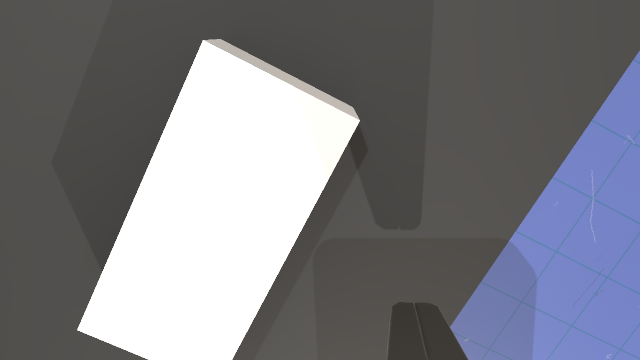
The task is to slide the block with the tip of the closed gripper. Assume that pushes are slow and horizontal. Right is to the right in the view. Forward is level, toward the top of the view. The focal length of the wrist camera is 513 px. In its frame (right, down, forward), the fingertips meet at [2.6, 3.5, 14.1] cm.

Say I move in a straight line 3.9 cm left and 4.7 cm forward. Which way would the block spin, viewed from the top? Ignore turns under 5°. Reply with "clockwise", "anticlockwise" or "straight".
anticlockwise
